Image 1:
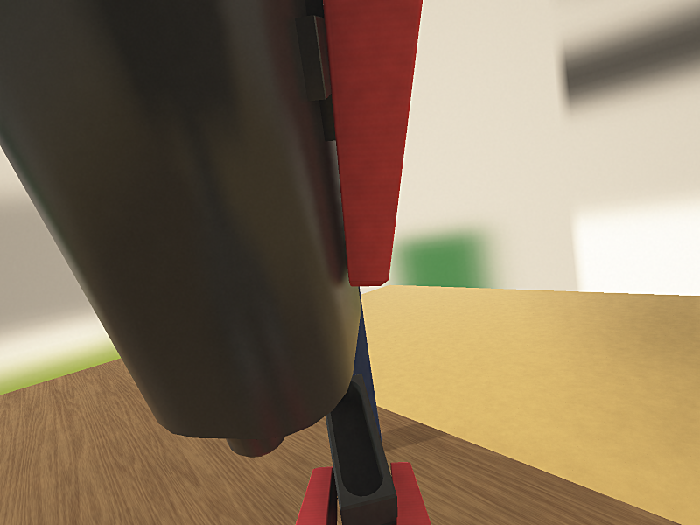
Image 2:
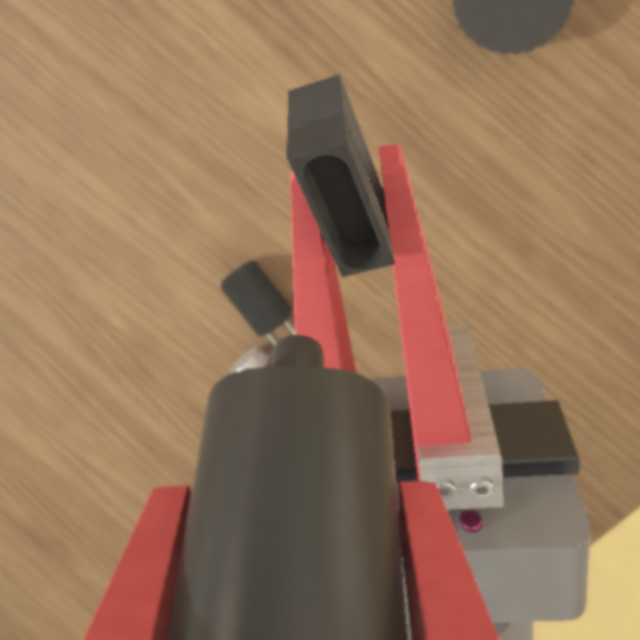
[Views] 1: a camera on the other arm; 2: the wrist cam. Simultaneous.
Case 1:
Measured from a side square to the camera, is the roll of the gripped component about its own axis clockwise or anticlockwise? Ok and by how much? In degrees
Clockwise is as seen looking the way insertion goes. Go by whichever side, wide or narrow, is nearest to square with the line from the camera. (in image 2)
4.6 degrees anticlockwise
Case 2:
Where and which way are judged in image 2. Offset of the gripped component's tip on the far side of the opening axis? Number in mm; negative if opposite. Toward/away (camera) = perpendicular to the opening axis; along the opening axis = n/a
11.2
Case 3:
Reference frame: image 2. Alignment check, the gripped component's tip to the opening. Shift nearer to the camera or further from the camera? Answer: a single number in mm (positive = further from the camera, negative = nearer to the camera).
-11.2
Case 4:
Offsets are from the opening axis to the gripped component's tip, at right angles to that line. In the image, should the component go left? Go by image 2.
No
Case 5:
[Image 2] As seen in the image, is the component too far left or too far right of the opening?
Too far left
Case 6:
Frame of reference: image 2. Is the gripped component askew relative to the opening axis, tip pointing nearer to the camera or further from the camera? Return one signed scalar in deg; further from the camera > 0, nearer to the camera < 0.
-0.1
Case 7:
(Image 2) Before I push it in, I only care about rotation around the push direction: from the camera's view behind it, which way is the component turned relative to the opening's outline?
Clockwise
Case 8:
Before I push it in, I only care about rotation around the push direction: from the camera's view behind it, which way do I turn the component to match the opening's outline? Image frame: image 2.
Counterclockwise
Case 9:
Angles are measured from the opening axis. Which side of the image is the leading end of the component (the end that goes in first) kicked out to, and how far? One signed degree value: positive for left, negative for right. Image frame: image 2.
-2.2°
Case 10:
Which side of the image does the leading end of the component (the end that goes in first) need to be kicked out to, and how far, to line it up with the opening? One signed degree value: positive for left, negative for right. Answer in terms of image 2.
2.2°
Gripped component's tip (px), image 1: (279, 376)
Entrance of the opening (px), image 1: (352, 429)
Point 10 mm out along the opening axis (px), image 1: (349, 397)
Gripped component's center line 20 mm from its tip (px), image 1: (246, 265)
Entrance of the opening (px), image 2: (343, 215)
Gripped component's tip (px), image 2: (302, 389)
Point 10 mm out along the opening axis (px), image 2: (347, 254)
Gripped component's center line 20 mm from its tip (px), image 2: (296, 521)
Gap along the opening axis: 27.8 mm
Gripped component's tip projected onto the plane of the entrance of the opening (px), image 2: (301, 262)
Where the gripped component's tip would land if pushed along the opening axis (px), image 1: (304, 480)
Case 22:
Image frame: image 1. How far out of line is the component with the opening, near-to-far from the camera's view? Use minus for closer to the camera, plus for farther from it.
-8.1 mm
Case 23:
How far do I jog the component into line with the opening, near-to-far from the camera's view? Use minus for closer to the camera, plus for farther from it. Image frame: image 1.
+8.1 mm
